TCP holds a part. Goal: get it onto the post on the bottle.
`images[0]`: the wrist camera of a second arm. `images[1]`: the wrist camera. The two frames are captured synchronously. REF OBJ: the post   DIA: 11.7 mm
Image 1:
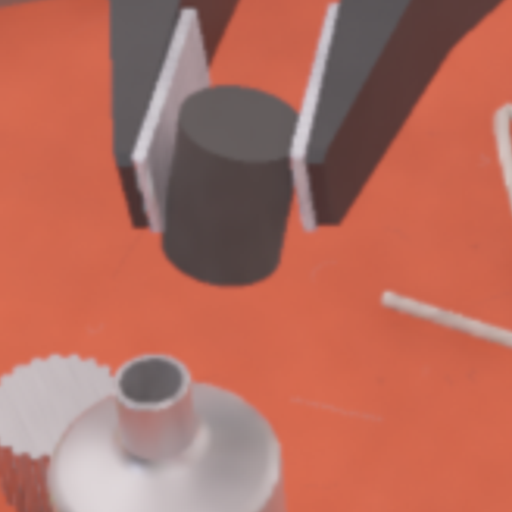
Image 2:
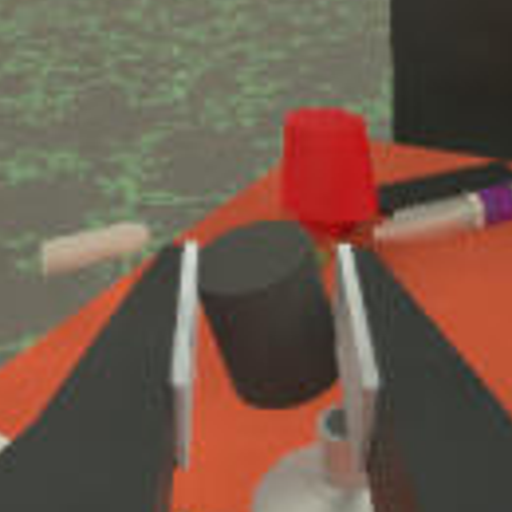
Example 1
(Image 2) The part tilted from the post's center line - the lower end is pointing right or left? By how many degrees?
Right, 12°
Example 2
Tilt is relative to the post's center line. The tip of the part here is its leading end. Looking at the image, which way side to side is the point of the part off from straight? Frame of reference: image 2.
Right
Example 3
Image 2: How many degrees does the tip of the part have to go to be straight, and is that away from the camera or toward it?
6°, toward the camera
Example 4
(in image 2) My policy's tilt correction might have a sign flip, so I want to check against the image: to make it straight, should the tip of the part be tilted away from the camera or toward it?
The tip should be tilted toward the camera.
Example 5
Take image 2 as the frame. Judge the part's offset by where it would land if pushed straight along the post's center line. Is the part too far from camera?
No
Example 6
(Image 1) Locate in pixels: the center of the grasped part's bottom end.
(220, 249)
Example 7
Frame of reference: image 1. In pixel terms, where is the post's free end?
(150, 381)
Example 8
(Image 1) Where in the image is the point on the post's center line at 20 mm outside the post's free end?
(134, 278)
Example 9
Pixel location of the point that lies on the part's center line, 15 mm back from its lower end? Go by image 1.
(235, 162)
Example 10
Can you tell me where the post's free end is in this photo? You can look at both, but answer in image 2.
(351, 421)
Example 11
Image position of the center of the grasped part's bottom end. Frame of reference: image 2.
(288, 371)
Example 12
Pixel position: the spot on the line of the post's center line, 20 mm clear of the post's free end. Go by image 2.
(350, 320)
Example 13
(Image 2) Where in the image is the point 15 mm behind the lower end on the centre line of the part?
(262, 292)
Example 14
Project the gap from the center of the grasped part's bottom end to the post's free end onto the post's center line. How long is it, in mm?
17.7 mm
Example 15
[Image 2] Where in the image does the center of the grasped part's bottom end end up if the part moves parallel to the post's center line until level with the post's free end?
(293, 462)
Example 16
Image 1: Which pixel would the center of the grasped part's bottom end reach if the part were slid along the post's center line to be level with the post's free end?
(230, 340)
